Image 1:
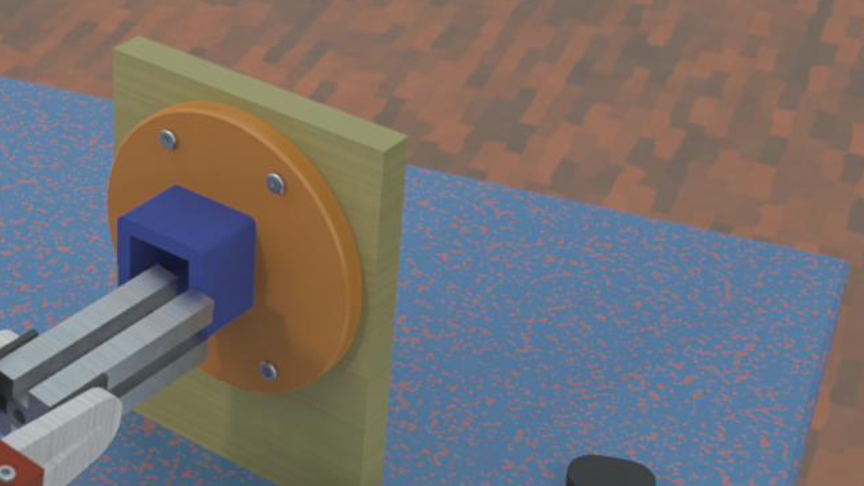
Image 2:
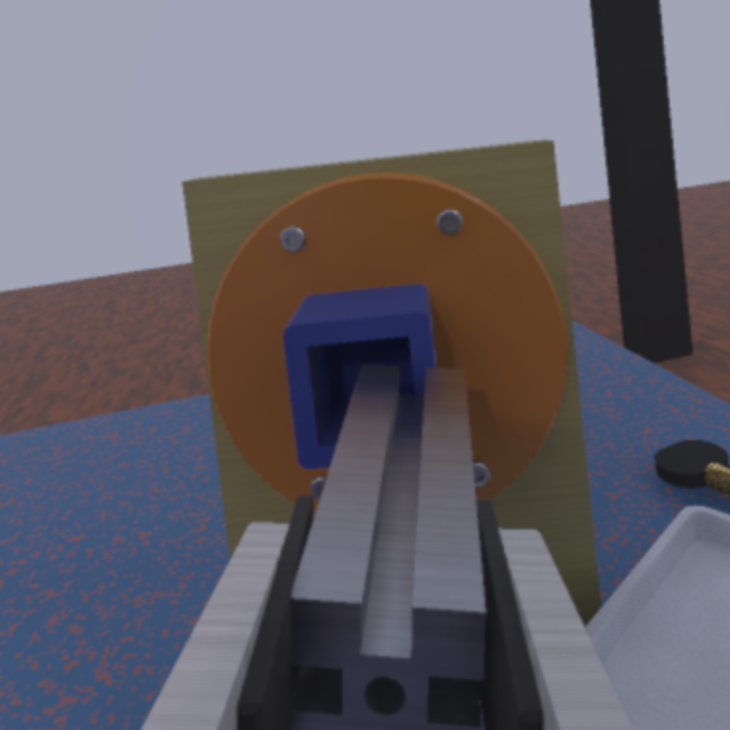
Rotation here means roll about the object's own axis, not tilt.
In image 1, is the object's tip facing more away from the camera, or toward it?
Away
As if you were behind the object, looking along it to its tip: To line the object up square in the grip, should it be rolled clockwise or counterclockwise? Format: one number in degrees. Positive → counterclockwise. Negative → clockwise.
-0.1
